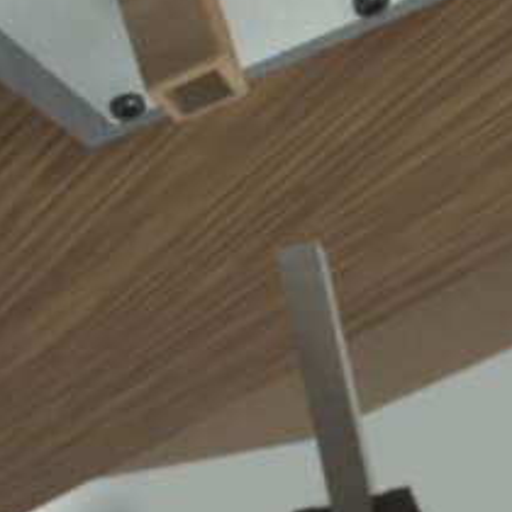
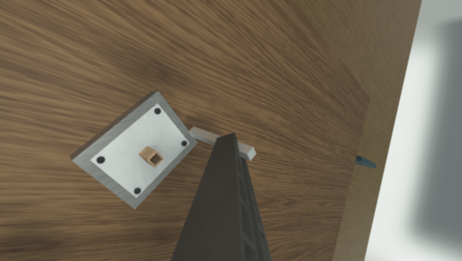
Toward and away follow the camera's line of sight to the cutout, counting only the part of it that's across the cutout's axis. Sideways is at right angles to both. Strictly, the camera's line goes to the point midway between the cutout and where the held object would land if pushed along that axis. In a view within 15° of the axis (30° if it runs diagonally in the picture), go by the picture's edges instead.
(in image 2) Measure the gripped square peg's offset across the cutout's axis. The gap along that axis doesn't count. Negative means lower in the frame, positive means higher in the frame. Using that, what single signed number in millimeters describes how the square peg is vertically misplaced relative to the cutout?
+36.5 mm

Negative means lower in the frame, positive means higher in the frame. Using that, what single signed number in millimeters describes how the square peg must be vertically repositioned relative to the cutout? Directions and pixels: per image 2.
-36.5 mm

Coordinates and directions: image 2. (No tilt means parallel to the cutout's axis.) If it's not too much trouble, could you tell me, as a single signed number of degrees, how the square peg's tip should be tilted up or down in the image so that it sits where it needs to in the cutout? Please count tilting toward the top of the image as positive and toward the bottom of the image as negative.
-3°

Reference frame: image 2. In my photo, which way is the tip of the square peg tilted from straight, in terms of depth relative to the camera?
Toward the camera

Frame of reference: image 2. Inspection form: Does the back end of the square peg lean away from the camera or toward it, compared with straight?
The back end leans 5° away from the camera.

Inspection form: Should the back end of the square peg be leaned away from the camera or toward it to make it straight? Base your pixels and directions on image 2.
The back end should be leaned 5° toward the camera.

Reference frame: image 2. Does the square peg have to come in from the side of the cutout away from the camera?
Yes

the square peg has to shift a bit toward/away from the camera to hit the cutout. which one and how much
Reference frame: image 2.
toward, 16.0 mm
